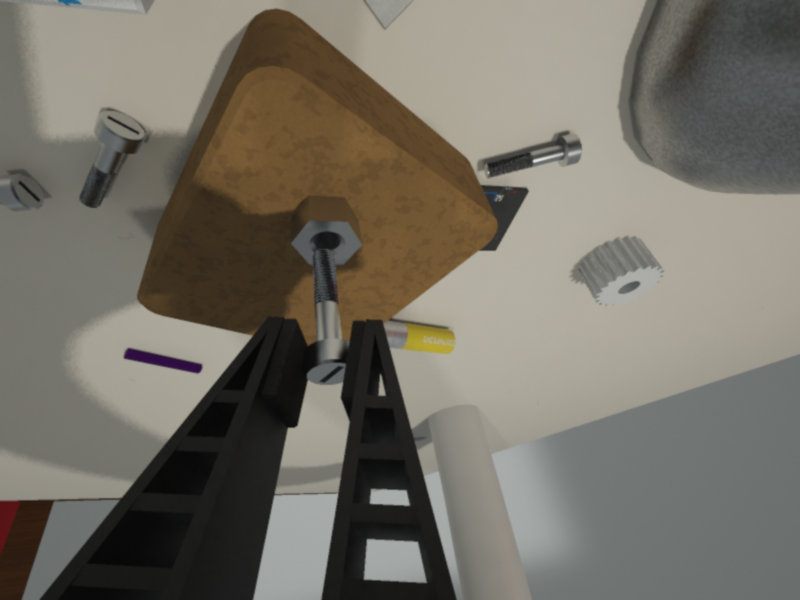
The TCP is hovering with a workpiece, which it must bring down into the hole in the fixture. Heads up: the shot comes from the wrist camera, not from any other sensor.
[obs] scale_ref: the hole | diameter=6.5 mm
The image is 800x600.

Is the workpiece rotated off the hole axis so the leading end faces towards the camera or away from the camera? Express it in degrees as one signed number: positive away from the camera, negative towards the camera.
2
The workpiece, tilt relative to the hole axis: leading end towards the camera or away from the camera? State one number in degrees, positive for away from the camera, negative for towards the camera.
2
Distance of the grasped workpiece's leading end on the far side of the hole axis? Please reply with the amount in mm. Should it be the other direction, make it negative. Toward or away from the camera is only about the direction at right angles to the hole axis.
-2.1
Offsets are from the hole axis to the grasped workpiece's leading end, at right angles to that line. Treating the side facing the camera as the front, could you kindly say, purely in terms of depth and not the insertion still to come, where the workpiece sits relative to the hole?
In front of it
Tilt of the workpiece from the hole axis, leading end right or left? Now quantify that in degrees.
0 deg
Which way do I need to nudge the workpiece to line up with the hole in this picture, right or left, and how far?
Right, 1.1 mm
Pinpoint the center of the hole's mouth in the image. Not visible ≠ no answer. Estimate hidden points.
[327, 244]
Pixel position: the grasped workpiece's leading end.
[323, 256]
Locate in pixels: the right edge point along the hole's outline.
[341, 243]
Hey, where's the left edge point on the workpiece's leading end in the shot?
[312, 256]
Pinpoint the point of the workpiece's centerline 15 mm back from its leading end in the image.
[327, 309]
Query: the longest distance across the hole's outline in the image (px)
28
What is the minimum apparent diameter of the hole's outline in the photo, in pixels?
19
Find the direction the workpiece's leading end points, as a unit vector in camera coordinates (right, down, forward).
[-0.18, -0.79, 0.59]
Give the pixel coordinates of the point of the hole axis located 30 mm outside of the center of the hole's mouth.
[335, 355]
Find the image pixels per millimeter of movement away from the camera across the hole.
3.0
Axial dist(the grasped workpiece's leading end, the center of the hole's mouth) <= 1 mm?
No
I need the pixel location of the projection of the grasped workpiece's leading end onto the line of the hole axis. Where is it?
[328, 262]
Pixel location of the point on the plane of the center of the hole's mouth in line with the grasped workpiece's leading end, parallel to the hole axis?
[322, 238]
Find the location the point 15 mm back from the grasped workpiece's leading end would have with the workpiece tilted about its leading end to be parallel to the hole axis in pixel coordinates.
[326, 310]
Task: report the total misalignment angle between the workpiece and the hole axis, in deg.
2
